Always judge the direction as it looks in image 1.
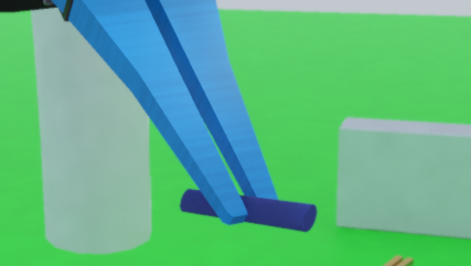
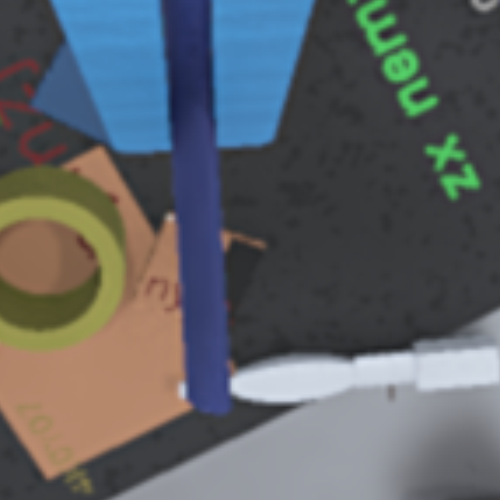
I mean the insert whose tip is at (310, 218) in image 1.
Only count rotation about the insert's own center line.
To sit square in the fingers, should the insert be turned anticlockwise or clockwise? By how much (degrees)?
anticlockwise, 29°
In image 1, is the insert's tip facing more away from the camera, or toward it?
toward
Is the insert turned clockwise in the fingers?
yes
